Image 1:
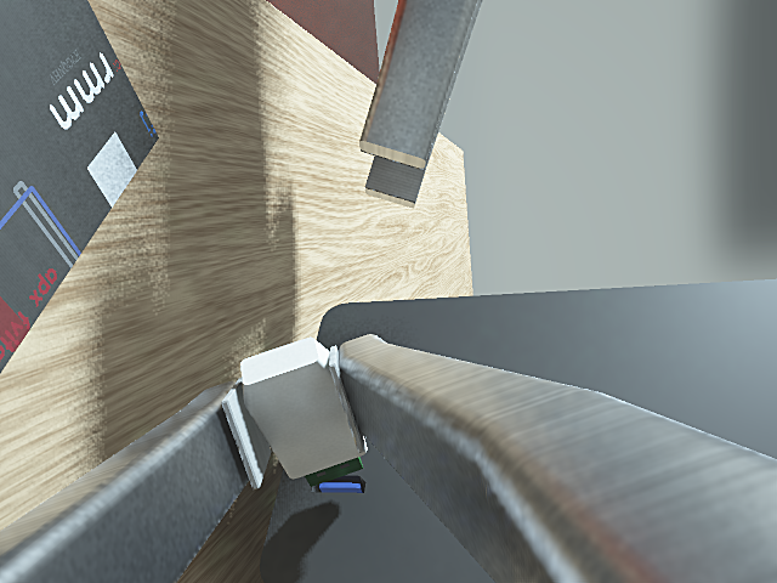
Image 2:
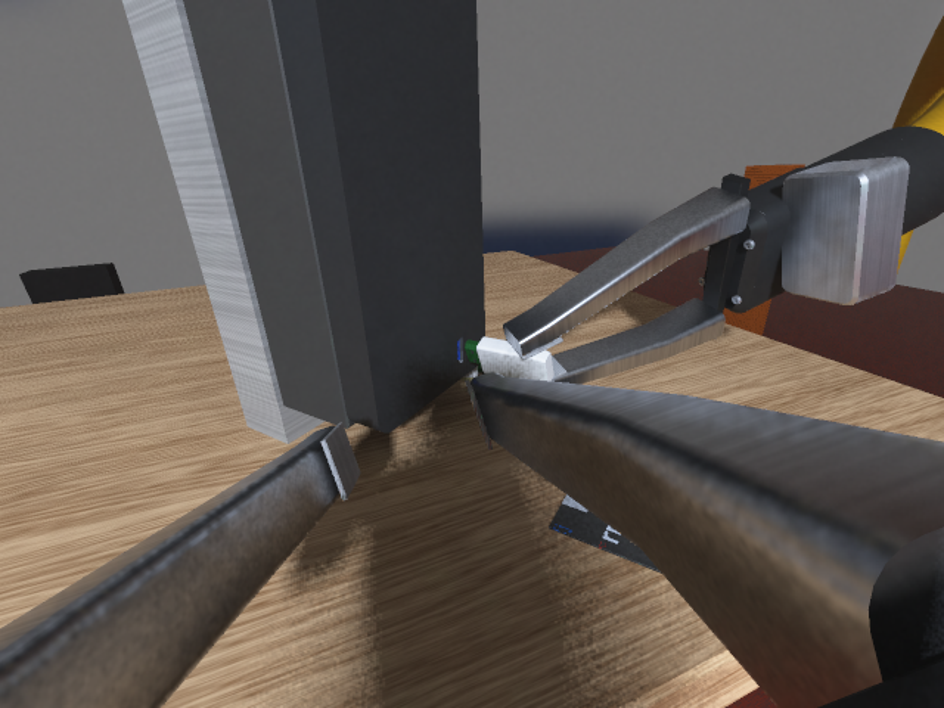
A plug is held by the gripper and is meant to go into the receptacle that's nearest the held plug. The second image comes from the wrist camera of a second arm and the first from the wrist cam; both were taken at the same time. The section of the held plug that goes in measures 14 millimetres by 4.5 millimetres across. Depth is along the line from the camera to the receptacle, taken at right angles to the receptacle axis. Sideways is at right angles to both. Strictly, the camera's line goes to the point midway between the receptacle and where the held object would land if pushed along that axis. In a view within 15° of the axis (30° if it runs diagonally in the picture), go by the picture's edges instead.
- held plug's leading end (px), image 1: (335, 470)
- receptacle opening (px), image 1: (339, 483)
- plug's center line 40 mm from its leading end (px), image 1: (287, 376)
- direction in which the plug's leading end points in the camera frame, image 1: [0.20, 0.70, 0.69]
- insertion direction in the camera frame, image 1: [0.20, 0.70, 0.69]
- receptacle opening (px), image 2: (460, 350)
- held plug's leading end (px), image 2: (468, 352)
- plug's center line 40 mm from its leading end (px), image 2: (539, 366)
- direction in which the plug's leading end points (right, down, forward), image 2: [-0.86, -0.18, 0.49]
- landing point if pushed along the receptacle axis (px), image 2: (459, 350)
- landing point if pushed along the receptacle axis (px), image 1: (341, 481)

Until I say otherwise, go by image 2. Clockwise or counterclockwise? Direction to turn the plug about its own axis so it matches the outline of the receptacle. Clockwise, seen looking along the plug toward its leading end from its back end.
clockwise

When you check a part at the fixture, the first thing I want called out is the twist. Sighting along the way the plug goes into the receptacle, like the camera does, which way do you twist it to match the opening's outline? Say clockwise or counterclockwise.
clockwise
